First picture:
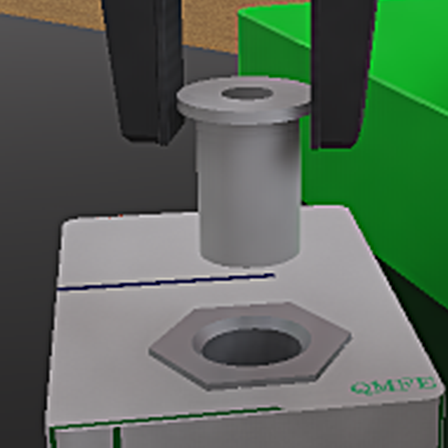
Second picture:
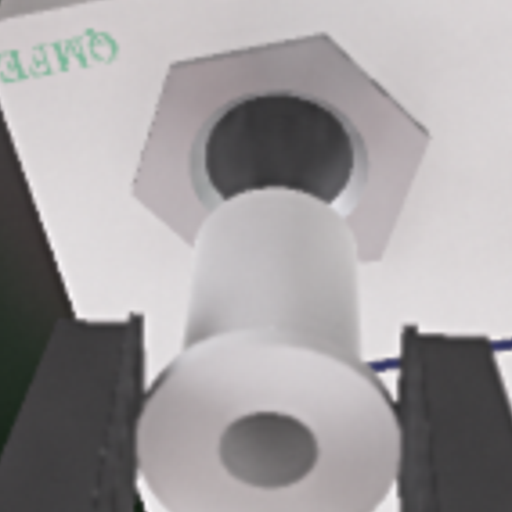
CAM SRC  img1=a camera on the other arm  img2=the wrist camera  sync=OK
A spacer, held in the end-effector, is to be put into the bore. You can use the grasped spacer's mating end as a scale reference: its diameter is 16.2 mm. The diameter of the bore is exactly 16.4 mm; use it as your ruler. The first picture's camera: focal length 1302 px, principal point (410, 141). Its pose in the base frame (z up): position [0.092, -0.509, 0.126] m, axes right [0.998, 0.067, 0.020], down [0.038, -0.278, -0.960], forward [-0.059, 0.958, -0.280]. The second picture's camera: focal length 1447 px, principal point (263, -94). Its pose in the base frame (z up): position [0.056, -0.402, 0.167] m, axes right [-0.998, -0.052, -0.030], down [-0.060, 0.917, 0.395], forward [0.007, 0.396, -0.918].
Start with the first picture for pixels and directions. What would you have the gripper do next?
It's lined up and straight, so guide it straight in.
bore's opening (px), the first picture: (251, 339)
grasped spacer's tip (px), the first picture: (250, 249)
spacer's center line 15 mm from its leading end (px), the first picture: (248, 160)
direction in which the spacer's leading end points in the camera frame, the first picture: [-0.02, 0.96, 0.28]
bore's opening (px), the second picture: (278, 167)
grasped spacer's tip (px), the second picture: (275, 256)
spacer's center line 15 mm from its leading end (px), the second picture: (271, 359)
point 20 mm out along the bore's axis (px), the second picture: (274, 283)
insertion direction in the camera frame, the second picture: [0.03, -0.39, 0.92]
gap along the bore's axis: 16.0 mm
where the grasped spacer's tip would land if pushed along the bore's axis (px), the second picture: (278, 166)
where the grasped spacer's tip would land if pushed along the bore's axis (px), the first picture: (251, 340)
